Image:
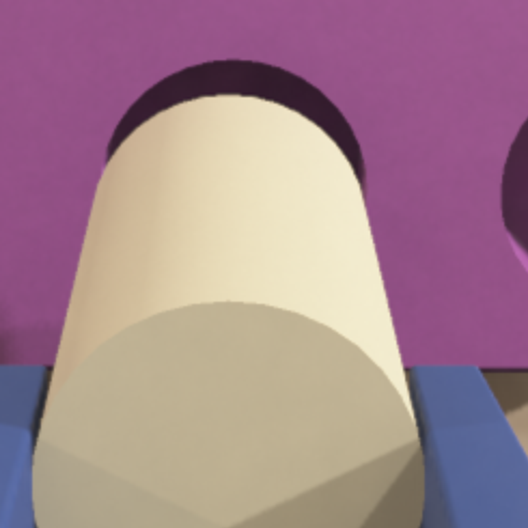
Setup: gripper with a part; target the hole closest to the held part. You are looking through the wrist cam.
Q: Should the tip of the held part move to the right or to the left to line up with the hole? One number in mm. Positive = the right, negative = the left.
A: 0.3
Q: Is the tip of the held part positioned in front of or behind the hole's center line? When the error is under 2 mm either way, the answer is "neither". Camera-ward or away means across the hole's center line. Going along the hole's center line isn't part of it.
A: neither
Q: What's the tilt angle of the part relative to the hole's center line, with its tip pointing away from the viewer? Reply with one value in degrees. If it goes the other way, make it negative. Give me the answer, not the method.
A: 0
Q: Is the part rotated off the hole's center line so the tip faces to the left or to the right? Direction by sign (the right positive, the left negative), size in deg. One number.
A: -1
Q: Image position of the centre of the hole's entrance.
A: (233, 190)
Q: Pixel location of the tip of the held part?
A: (228, 229)
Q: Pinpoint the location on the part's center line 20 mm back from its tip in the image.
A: (228, 315)
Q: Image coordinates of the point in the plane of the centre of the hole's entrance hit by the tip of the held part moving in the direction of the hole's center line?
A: (229, 190)
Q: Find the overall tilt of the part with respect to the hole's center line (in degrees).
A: 1
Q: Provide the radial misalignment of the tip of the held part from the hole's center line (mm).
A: 0.3
